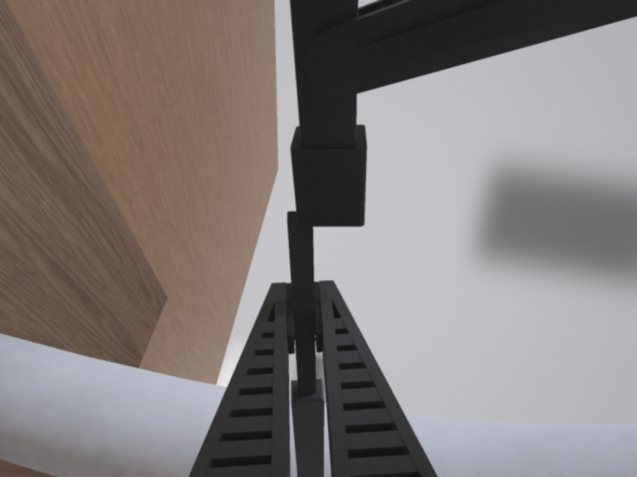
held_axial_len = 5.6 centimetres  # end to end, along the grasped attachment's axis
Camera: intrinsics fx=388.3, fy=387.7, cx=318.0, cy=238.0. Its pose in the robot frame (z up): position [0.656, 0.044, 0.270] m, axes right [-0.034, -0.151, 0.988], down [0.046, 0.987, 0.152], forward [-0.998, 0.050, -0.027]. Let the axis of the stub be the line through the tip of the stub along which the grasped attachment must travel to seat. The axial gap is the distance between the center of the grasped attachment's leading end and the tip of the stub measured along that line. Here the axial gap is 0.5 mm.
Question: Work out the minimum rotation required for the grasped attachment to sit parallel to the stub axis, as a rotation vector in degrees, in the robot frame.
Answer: [-2, -1, -2]

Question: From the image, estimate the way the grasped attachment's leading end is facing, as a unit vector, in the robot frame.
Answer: [-0.57, 0.81, 0.15]

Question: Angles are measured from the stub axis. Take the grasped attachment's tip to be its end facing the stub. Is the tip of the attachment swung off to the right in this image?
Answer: Yes.

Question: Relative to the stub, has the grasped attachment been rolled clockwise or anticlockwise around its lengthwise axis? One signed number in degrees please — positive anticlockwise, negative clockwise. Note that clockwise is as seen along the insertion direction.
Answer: -7

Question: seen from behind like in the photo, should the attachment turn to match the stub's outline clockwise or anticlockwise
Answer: anticlockwise

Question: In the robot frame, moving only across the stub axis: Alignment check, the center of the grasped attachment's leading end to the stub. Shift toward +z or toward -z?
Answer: -z

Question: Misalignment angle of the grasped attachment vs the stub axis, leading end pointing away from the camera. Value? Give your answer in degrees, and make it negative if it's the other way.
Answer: 1

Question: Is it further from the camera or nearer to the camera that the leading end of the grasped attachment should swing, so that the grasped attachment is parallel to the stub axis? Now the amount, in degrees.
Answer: 1° nearer

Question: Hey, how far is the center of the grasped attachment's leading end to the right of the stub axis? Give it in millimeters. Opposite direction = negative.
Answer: 7

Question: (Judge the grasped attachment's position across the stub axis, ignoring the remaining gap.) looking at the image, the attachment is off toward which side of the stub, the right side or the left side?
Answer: the right side

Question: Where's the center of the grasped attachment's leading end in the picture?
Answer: [331, 212]

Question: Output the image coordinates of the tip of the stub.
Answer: [299, 213]

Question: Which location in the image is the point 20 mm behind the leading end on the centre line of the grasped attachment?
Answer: [328, 119]

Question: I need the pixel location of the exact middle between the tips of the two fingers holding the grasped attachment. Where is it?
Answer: [311, 64]

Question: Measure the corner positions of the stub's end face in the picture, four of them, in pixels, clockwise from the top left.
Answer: [288, 211], [310, 210], [311, 216], [288, 217]

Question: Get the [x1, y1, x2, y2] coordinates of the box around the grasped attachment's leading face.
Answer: [297, 198, 364, 227]

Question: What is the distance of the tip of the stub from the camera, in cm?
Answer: 8.3 cm

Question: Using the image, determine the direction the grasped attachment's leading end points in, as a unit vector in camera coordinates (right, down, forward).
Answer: [0.05, 0.80, 0.60]

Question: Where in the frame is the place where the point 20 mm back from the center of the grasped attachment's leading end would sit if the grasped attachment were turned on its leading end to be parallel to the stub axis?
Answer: [332, 118]

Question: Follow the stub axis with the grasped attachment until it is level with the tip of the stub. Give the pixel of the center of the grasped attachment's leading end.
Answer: [331, 214]
